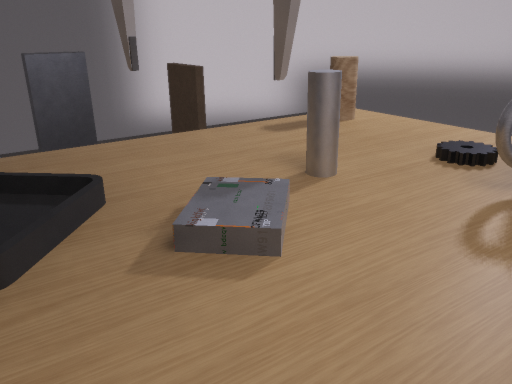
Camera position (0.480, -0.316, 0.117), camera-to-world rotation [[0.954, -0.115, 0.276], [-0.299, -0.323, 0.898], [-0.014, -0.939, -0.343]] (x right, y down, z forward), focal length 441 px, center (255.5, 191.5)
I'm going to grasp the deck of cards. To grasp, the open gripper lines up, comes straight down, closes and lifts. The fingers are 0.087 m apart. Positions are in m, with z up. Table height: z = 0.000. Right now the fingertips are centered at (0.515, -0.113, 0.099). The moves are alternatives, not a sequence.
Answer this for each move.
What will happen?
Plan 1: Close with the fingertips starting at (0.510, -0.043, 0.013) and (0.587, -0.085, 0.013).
It's held firmly, and lifts cleanly.
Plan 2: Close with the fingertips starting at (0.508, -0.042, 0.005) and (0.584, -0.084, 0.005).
It's held firmly, and lifts cleanly.
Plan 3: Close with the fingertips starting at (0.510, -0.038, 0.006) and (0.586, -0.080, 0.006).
It's held firmly, and lifts cleanly.
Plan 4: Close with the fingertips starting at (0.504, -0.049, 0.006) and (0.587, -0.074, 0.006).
It's held firmly, and lifts cleanly.
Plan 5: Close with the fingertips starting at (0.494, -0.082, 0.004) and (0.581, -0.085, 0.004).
It's held firmly, and lifts cleanly.
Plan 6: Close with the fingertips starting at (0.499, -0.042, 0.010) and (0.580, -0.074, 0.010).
It's held firmly, and lifts cleanly.
